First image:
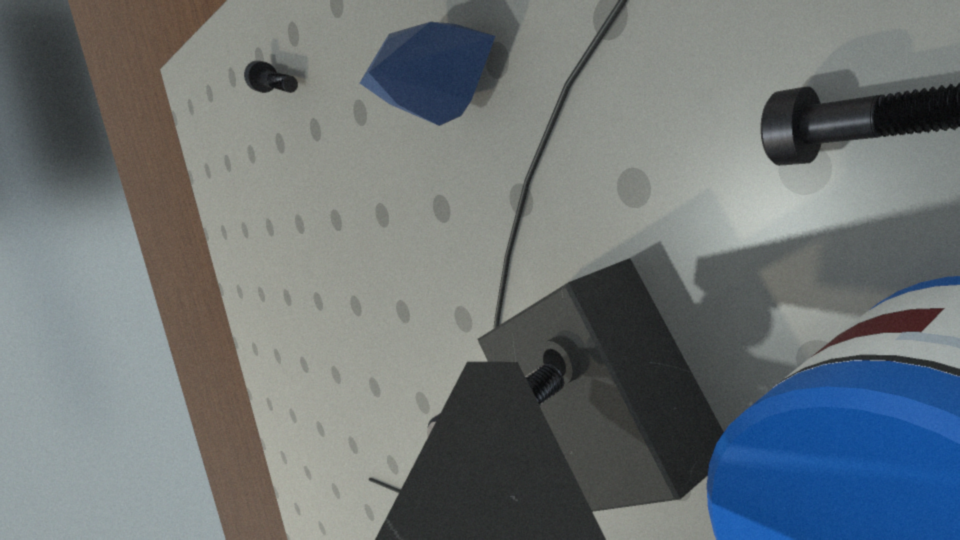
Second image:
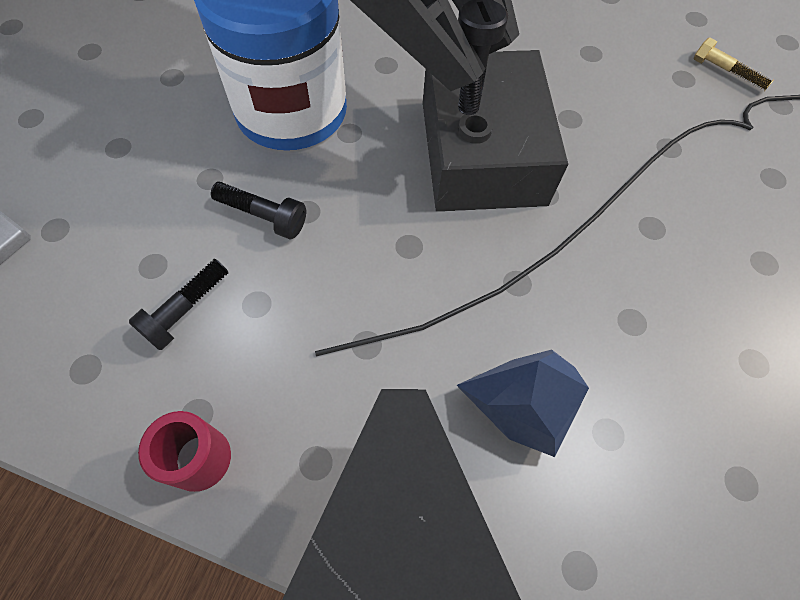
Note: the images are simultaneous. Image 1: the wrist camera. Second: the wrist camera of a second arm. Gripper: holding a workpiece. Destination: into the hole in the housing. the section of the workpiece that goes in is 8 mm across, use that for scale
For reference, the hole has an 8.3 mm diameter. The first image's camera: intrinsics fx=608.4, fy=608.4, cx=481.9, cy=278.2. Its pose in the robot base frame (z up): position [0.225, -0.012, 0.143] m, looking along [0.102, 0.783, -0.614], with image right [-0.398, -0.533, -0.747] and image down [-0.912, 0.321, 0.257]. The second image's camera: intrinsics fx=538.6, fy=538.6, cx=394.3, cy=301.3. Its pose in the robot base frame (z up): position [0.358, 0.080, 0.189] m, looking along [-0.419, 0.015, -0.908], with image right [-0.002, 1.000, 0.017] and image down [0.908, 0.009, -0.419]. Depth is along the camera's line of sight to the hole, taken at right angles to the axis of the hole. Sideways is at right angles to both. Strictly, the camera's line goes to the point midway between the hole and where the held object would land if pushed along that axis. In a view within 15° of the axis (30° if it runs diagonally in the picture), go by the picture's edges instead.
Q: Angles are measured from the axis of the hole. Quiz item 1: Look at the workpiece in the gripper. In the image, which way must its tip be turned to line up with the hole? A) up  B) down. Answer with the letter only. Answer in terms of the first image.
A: B
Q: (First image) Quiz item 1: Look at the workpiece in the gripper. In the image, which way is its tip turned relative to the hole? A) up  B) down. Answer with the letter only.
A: A
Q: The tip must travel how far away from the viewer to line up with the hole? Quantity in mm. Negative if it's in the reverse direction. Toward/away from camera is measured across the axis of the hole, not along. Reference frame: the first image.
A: +3
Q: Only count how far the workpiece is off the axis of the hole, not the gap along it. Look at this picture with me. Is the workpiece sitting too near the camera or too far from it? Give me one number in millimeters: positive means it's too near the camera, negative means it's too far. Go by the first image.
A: +3 mm
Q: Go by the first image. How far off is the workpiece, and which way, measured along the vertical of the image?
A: 3 mm toward the bottom
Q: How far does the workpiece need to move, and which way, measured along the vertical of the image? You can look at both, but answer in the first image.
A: 3 mm toward the top
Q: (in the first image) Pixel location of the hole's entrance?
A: [554, 363]
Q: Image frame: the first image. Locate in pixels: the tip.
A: [552, 376]
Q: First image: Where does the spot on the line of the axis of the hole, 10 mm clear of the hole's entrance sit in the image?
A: [528, 376]
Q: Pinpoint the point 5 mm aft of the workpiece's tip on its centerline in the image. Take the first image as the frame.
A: [540, 385]
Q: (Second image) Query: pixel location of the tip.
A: [468, 108]
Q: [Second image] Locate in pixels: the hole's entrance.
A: [476, 124]
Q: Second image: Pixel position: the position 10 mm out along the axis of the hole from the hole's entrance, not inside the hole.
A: [480, 103]
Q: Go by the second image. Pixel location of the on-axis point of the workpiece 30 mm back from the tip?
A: [480, 31]
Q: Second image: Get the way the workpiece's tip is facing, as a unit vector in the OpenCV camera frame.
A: [-0.01, 0.50, 0.87]
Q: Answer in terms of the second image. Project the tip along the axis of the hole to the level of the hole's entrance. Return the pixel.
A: [466, 118]
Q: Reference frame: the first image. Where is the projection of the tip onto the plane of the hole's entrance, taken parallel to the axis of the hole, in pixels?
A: [566, 369]
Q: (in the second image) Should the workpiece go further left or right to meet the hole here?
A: right
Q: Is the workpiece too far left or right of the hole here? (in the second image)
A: left
